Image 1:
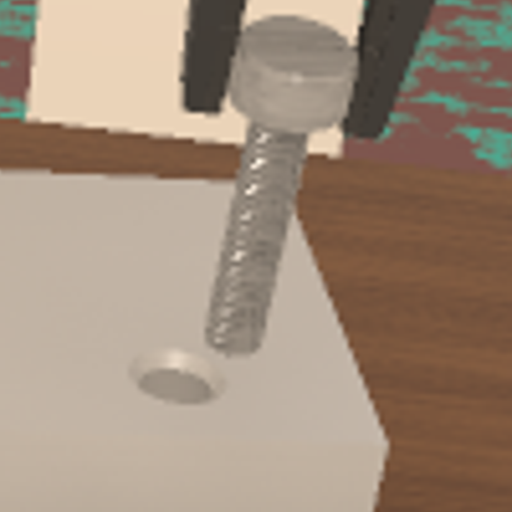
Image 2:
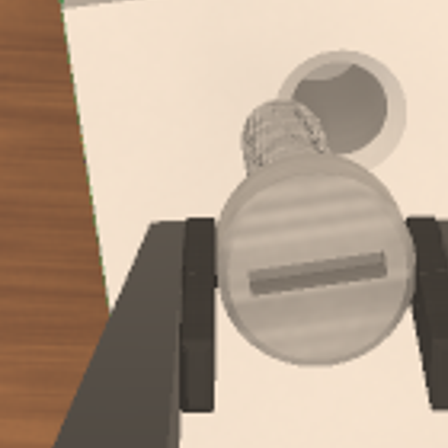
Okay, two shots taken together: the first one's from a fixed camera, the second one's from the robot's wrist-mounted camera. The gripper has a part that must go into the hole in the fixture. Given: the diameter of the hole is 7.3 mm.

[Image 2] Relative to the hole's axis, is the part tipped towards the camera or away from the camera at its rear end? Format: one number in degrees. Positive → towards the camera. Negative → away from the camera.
6.0
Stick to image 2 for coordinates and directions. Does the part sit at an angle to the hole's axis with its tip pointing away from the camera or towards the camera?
Away
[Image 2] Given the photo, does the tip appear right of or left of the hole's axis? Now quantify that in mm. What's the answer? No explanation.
4.6 mm left
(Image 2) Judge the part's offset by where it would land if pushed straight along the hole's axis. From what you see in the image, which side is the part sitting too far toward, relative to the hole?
The left
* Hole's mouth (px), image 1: [177, 377]
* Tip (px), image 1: [232, 339]
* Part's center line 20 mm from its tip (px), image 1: [270, 170]
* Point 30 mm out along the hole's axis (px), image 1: [227, 105]
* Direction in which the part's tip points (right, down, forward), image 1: [-0.13, 0.74, 0.66]
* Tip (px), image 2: [281, 138]
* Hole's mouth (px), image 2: [340, 114]
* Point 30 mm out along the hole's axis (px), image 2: [386, 271]
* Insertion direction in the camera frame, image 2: [-0.05, -0.25, 0.97]
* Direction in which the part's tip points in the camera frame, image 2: [-0.04, -0.15, 0.99]
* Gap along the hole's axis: 4.9 mm
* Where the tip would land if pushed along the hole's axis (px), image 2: [277, 116]
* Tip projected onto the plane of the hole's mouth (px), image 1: [224, 381]
